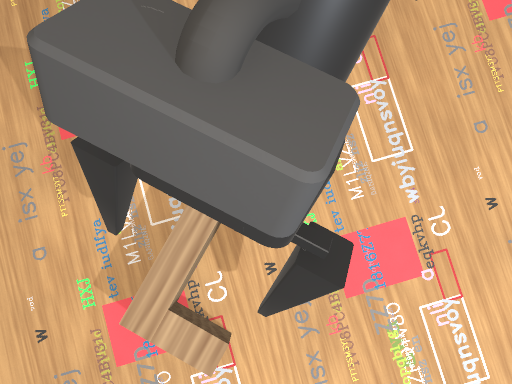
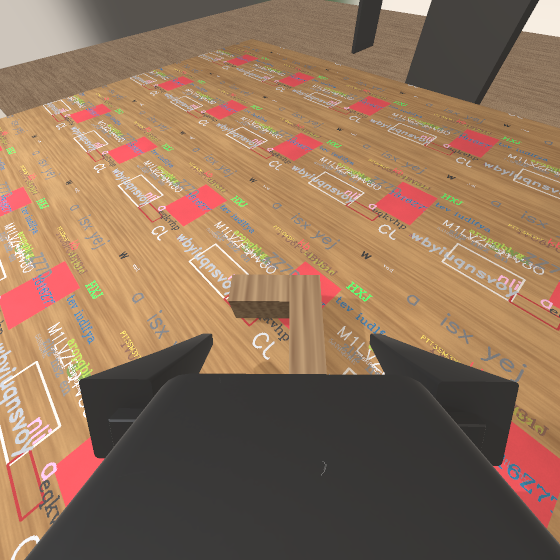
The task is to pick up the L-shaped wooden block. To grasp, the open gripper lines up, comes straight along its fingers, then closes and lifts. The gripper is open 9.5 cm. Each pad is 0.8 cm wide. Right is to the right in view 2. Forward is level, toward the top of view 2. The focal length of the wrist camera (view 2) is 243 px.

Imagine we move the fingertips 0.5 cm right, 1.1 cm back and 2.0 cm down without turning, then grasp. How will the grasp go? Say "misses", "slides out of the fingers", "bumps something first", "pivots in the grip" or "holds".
holds
